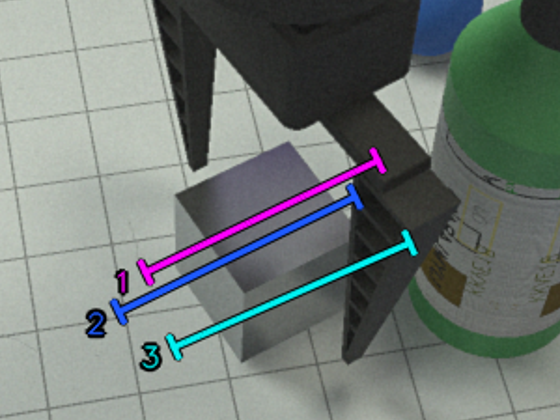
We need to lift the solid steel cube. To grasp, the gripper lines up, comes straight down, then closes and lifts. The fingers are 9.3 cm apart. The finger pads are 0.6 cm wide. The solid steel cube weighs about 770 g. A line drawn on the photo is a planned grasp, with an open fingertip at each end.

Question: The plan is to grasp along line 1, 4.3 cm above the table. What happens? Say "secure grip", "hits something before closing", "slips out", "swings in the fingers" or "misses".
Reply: secure grip
